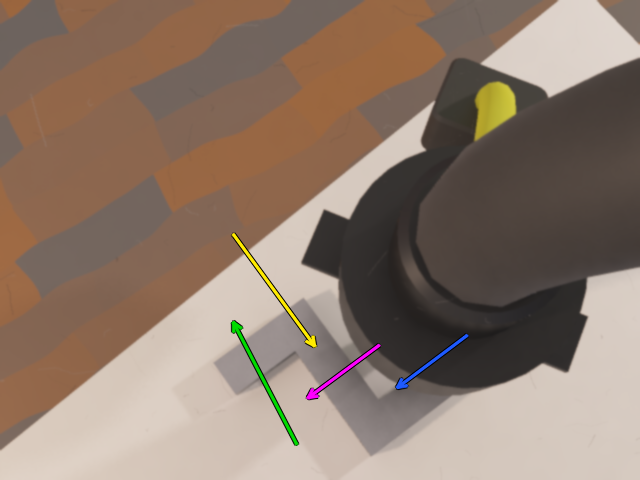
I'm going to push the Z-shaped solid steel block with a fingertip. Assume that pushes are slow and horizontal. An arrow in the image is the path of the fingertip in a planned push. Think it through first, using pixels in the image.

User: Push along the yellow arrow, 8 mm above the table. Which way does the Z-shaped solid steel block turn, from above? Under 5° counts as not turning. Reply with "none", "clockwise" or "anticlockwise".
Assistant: Center of mass: (336, 376)
Path: (233, 234) to (314, 345)
The line of the push goes through the center of mass.
That leaves almost no lever to turn it.
Answer: none
